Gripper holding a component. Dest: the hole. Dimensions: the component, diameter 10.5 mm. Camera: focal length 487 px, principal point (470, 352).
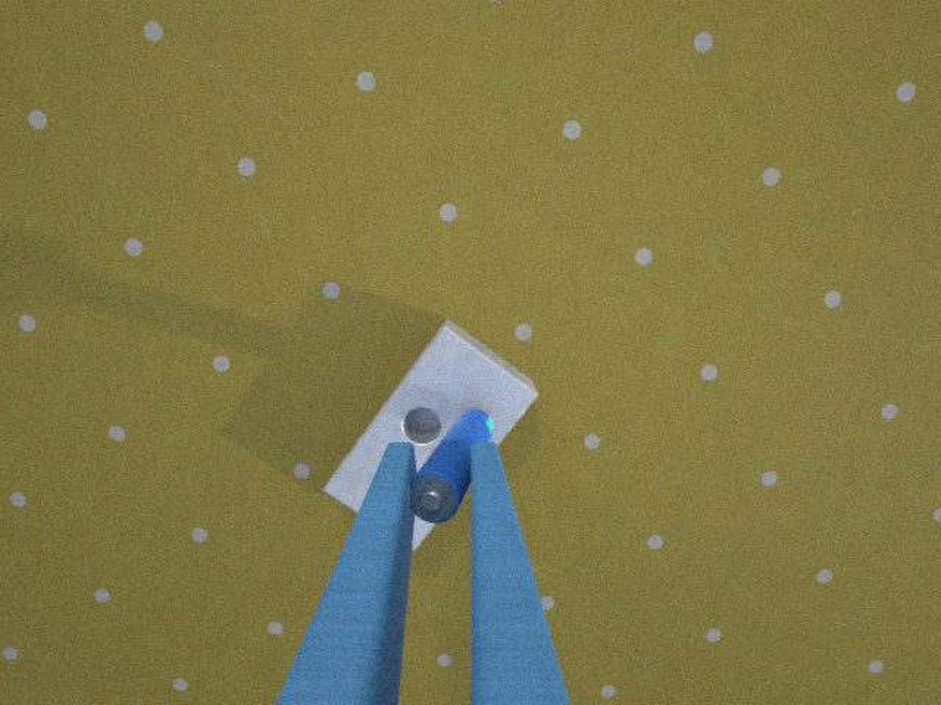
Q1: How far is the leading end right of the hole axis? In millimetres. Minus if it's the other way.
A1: 15.0

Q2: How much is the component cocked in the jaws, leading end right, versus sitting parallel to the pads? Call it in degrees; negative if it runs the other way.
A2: 11

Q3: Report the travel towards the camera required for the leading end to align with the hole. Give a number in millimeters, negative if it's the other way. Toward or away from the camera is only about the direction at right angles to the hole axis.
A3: -3.6

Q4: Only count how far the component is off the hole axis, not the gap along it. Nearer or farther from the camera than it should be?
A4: nearer

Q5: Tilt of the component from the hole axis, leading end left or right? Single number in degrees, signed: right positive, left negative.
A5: 11

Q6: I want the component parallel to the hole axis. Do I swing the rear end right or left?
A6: right

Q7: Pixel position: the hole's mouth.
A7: (421, 426)

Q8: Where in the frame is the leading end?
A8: (475, 426)

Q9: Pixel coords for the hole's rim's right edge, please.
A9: (440, 428)

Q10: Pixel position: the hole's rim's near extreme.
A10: (424, 408)

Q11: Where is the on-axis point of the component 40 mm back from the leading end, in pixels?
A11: (437, 489)

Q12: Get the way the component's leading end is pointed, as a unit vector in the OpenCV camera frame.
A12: [0.20, -0.16, 0.97]

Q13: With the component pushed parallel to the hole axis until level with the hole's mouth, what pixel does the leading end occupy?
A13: (475, 421)
